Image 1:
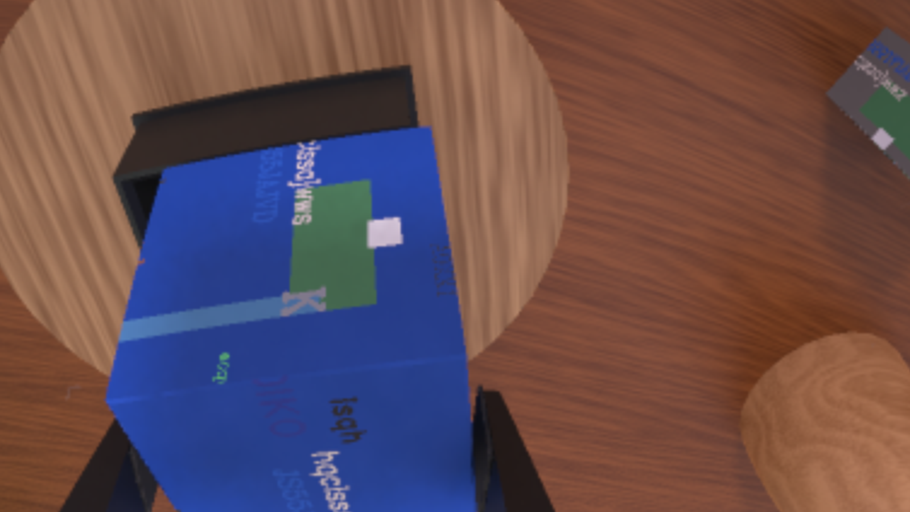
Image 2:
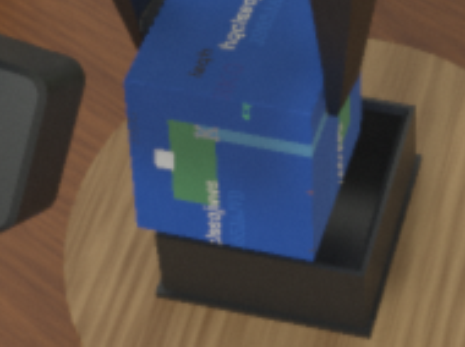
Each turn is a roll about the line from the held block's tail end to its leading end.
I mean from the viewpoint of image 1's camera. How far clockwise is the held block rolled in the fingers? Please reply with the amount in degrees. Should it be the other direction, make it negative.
-9.1

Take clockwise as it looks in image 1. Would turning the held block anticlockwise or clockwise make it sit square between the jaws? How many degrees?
9.1° clockwise

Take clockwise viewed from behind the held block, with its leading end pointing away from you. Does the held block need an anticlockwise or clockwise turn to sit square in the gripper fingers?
Clockwise

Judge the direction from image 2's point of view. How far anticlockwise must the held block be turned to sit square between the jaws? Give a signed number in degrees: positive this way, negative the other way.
-9.1
